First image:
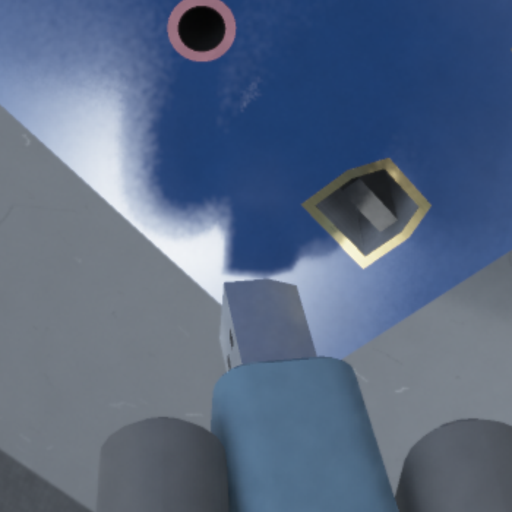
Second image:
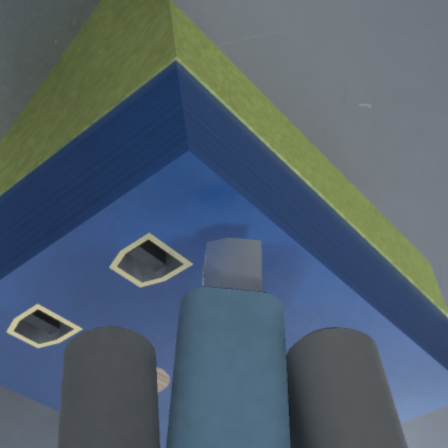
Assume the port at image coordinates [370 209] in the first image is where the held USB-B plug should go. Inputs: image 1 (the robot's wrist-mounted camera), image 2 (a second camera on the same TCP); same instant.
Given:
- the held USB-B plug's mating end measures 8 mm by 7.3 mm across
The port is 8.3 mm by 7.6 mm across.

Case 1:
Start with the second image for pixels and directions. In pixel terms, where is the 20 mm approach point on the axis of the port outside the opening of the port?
(156, 376)
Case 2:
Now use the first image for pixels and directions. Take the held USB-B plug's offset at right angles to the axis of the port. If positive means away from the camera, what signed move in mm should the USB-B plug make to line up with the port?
-5.6 mm
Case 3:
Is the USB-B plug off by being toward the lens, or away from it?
Away from the lens, 5.6 mm.
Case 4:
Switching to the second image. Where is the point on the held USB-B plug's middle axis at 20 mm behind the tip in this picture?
(228, 366)
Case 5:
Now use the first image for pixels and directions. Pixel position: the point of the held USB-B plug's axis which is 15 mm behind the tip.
(286, 424)
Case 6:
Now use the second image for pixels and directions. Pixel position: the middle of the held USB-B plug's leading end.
(230, 258)
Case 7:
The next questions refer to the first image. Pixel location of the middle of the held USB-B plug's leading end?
(257, 306)
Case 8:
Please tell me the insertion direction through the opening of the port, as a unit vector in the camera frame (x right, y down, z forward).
[0.02, -0.63, 0.77]
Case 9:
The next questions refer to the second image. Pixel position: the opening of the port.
(147, 263)
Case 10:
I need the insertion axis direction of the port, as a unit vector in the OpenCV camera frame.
[-0.05, -0.79, 0.62]
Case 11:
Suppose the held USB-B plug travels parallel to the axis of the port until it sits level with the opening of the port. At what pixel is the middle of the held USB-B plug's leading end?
(225, 227)
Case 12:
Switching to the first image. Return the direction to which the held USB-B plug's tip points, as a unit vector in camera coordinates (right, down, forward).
[-0.14, -0.74, 0.66]
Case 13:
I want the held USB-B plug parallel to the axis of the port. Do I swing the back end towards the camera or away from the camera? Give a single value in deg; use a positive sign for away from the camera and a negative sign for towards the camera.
-11
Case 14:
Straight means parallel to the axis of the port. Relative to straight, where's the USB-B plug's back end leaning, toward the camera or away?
It's leaning away from the camera.
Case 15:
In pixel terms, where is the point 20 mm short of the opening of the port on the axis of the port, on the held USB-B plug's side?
(396, 334)
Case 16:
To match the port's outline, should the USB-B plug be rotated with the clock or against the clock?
against
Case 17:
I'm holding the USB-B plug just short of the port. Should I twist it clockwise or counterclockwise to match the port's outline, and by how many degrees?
Counterclockwise, 44 degrees.
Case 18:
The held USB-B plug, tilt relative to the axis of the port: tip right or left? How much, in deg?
7° left
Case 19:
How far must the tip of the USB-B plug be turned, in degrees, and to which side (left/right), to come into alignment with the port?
7 degrees, right
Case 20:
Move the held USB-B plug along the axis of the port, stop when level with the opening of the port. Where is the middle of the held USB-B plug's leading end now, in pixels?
(255, 271)
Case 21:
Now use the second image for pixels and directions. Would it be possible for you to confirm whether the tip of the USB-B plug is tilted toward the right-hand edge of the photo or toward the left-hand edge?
It is tilted toward the right-hand edge.
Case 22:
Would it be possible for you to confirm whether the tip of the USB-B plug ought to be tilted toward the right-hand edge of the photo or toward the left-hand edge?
It ought to be tilted toward the left-hand edge.
